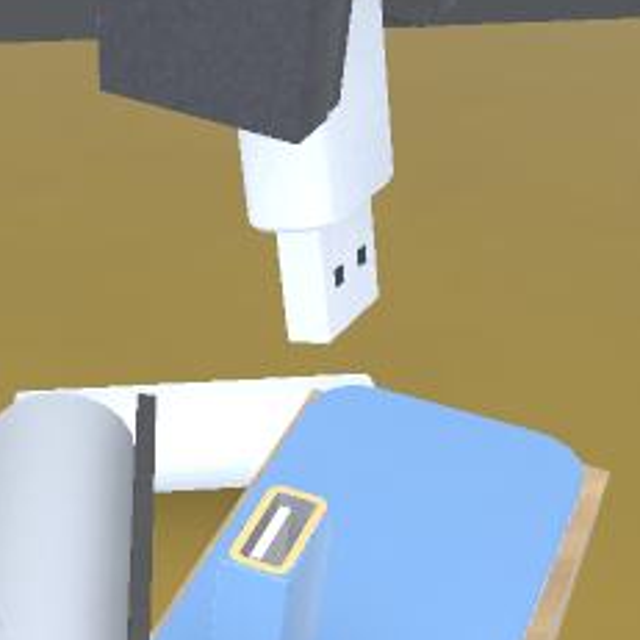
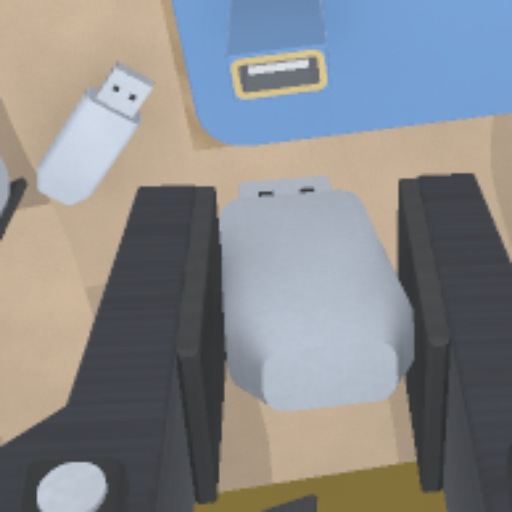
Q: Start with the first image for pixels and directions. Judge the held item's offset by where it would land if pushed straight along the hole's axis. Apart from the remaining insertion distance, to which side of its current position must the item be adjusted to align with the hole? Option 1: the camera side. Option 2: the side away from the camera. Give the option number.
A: 2
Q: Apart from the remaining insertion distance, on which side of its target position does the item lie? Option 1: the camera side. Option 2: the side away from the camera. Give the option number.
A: 1
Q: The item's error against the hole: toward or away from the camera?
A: Toward
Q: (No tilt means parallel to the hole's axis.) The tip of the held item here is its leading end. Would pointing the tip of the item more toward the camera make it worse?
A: Yes
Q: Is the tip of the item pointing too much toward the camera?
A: Yes
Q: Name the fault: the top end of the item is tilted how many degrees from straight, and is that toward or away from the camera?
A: 10 degrees away from the camera
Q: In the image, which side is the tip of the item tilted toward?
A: Right
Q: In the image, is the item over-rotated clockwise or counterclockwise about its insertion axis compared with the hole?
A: clockwise
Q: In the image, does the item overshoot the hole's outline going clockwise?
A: Yes.
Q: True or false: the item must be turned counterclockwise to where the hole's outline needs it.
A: True
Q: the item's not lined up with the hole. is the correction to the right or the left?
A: to the left
